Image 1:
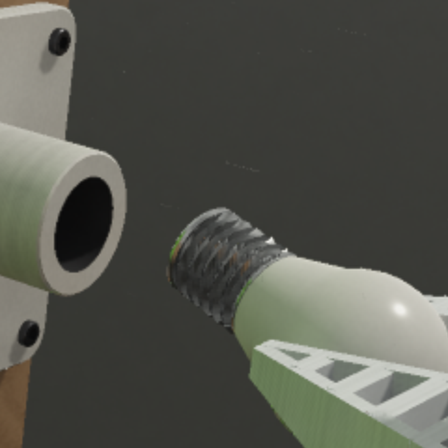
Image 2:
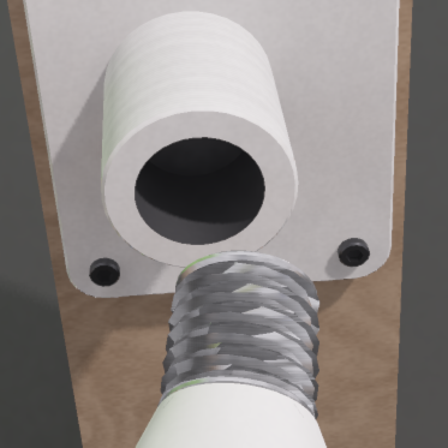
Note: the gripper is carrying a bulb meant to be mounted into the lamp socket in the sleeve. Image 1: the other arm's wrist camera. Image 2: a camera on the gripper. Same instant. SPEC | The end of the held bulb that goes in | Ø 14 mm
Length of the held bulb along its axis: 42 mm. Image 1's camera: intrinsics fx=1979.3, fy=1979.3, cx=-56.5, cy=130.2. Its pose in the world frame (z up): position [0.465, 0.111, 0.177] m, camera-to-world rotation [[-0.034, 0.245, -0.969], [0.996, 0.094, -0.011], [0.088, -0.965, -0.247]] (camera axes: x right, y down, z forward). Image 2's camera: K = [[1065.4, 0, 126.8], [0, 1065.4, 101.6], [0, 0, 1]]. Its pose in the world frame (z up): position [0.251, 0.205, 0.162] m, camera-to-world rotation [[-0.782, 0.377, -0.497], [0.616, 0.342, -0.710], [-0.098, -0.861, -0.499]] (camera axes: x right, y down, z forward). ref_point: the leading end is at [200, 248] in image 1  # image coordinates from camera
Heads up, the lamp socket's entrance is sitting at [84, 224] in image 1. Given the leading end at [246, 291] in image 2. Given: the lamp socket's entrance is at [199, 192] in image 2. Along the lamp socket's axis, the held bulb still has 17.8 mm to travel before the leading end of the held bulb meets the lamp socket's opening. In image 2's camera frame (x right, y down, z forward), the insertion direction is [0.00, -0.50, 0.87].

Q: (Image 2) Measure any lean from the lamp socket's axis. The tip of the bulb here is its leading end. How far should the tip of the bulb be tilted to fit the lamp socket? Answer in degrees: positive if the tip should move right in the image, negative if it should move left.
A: -10.2°
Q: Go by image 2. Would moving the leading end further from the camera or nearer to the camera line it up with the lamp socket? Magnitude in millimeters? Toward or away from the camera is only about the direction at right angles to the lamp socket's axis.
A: 0.5 mm further
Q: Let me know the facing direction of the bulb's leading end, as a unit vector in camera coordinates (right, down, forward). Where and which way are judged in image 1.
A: [-0.60, -0.47, 0.64]
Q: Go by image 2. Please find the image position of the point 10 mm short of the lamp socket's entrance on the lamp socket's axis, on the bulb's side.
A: [205, 249]
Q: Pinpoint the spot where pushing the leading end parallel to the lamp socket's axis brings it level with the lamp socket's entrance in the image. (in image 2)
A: [229, 185]
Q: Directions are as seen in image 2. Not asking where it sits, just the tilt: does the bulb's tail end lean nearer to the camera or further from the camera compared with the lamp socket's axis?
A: Further
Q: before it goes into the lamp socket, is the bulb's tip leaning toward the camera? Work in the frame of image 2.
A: yes
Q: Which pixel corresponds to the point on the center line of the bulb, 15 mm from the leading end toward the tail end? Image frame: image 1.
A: [276, 304]
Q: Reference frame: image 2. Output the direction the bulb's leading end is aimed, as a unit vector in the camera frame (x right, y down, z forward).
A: [0.14, -0.70, 0.70]
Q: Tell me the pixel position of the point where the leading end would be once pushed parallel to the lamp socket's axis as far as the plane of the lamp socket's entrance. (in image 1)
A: [98, 216]
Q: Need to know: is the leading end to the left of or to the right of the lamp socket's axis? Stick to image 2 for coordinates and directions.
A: Right
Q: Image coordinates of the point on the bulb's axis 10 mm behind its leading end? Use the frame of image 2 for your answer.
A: [239, 384]
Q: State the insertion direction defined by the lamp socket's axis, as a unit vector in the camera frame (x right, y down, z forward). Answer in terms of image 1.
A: [-0.76, -0.22, 0.61]
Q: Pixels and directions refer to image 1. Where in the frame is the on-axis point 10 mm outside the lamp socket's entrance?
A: [141, 242]
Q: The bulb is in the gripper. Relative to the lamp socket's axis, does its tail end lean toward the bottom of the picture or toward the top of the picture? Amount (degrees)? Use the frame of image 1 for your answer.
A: 16.6 degrees down
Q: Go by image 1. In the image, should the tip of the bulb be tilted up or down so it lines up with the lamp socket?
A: down
